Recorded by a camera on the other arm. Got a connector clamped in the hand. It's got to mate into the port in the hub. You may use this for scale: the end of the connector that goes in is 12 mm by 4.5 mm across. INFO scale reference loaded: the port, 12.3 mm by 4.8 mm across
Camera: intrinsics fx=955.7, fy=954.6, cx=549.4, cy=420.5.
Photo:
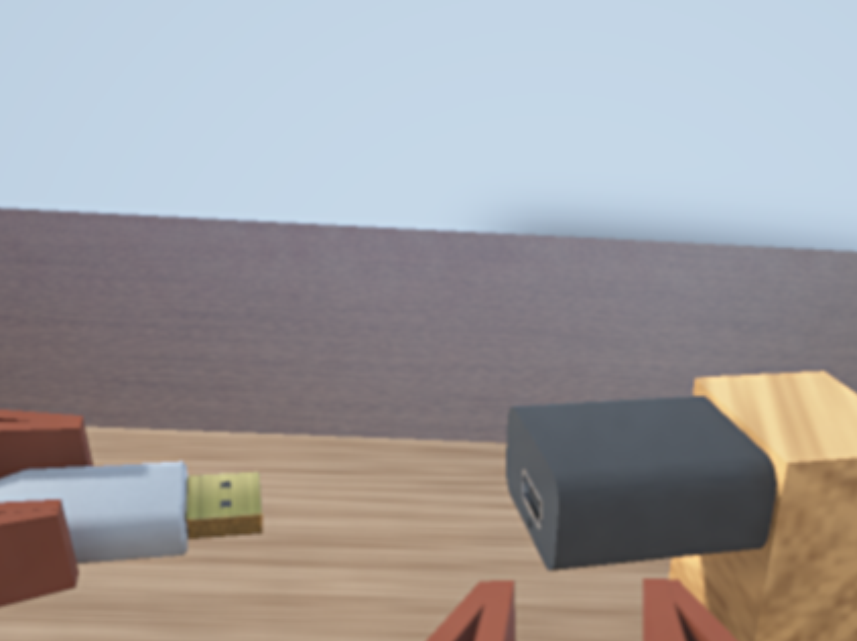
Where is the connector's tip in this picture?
(261,502)
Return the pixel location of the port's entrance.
(531,498)
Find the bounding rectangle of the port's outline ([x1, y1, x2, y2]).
[522, 471, 540, 526]
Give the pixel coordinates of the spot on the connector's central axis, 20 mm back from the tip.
(134,510)
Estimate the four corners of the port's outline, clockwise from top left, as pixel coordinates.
(524,471), (540,503), (539,526), (522,493)
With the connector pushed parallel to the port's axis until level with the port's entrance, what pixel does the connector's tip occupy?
(532,480)
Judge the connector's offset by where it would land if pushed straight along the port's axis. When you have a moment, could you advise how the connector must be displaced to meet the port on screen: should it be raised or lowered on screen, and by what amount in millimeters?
Lowered, 3 mm
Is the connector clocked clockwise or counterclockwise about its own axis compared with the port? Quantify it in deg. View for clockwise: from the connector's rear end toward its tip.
9.2 degrees clockwise
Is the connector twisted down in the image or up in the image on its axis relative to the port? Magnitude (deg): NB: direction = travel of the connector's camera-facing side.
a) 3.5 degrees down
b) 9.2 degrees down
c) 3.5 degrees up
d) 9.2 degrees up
b
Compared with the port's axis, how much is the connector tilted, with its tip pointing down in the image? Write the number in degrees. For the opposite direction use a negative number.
0.7
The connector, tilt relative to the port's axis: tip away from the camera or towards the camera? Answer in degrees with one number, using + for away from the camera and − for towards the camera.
2.3
